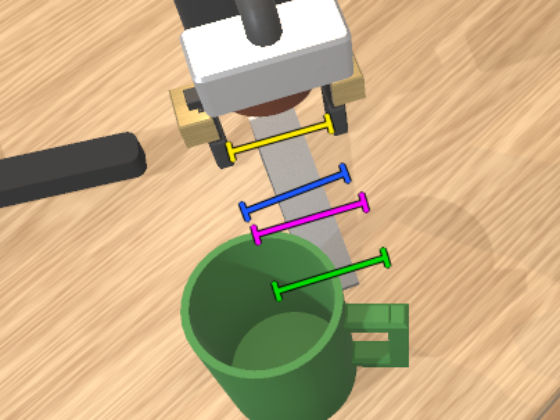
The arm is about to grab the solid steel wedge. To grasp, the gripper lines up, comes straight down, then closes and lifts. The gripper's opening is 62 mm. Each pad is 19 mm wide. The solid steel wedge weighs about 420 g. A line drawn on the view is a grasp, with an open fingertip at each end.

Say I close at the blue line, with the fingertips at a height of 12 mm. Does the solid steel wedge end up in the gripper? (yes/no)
yes
